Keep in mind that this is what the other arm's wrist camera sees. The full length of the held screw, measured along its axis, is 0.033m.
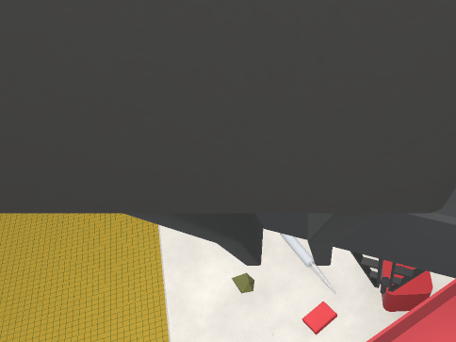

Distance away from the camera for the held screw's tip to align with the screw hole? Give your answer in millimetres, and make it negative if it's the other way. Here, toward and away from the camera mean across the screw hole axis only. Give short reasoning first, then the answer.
Leading end at (382, 291), screw hole at (401, 267)
Gap along the axis ≈ 3.1 mm
Pushed straight in, it lands at (382, 293)
Its miss has a component of 28.8 px closer to the camera
Scale that way ≈ 1.12 px/mm
Offset = 28.8 / 1.12 = 25.7 mm
=> 25.7
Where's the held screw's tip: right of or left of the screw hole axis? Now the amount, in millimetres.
10.9 mm left
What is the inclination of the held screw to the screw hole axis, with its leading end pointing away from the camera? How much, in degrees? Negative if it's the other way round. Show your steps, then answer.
If it were straight, the held screw would be seen about 29° from end-on
It's seen about 12° from end-on
Its top leans 29 - 12 = 17° closer to the camera, so its leading end points farther from the camera
=> 17
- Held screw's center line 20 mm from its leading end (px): (384, 285)
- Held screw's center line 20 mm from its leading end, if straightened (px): (384, 277)
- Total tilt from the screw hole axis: 18°
